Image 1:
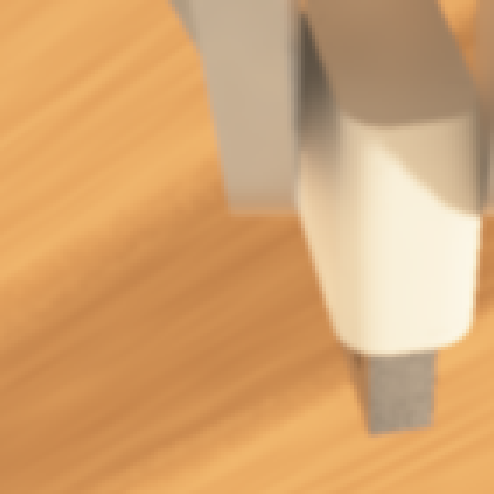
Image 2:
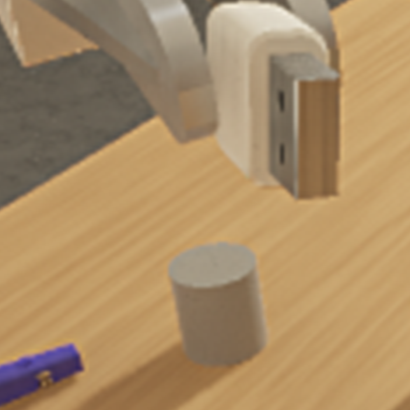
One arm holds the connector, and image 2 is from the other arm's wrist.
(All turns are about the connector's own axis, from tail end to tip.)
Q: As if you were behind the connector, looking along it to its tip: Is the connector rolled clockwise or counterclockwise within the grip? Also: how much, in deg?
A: Counterclockwise, 12.0 deg

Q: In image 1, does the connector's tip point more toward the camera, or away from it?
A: Away

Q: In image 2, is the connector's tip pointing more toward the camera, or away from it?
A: Toward
